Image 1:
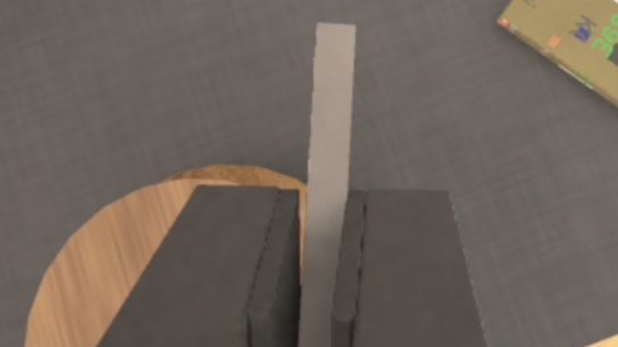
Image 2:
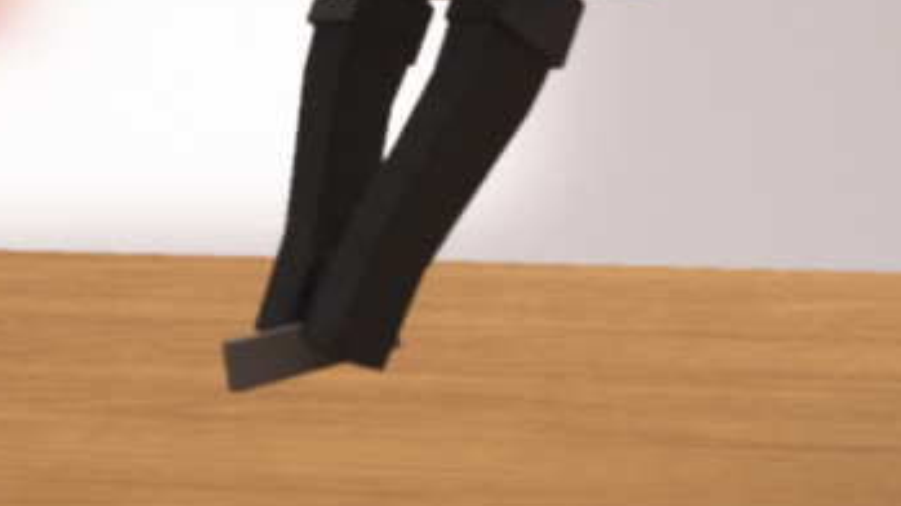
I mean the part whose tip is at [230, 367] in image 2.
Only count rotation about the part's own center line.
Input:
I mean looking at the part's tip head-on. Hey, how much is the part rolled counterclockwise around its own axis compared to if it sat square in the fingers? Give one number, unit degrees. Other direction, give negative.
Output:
6
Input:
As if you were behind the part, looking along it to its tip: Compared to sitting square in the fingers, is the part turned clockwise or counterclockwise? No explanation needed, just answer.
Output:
Clockwise
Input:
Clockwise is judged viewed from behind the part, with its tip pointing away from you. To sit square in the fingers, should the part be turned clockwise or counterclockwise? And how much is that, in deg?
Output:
6 degrees counterclockwise
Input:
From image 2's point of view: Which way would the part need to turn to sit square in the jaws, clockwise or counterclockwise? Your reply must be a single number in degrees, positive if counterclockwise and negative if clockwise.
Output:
-6
